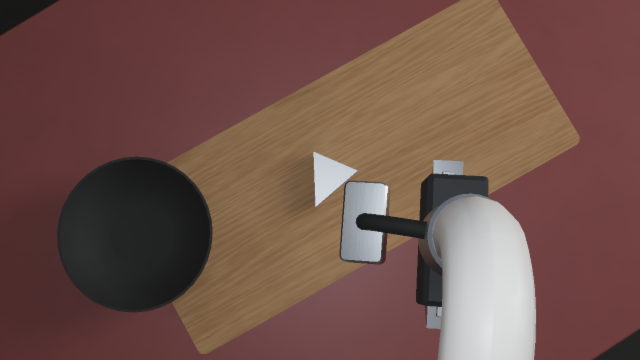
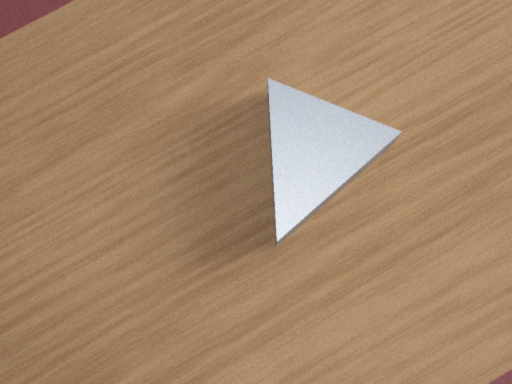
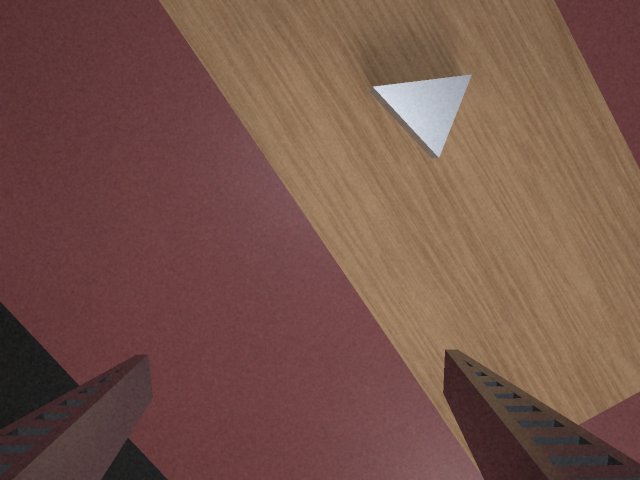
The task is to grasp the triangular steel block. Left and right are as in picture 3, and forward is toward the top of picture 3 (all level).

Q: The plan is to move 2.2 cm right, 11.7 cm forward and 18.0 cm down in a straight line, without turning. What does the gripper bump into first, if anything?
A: The triangular steel block
